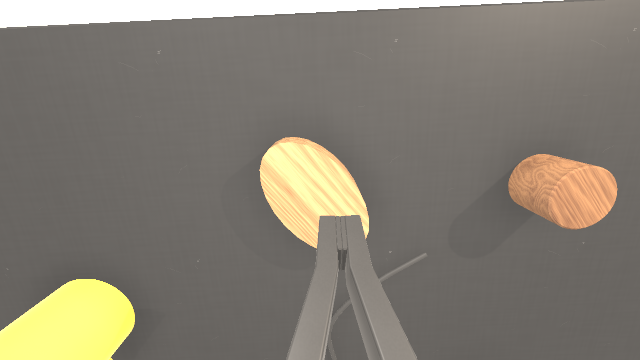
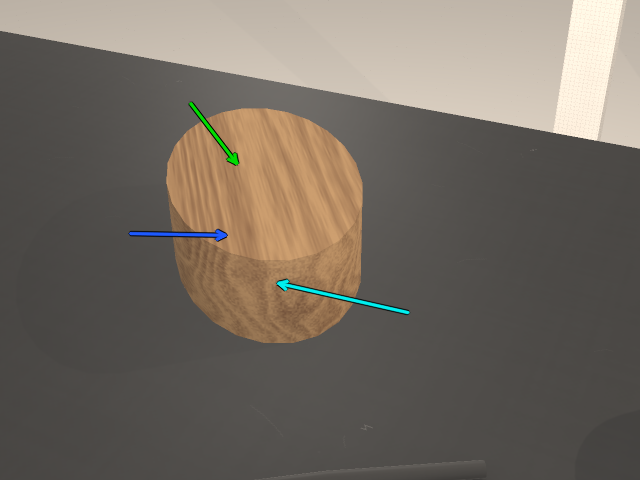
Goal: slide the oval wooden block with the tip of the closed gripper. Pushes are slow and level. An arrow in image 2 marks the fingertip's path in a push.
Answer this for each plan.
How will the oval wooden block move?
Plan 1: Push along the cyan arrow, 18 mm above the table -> It slides, and turns clockwise by about 15° (seen from above).
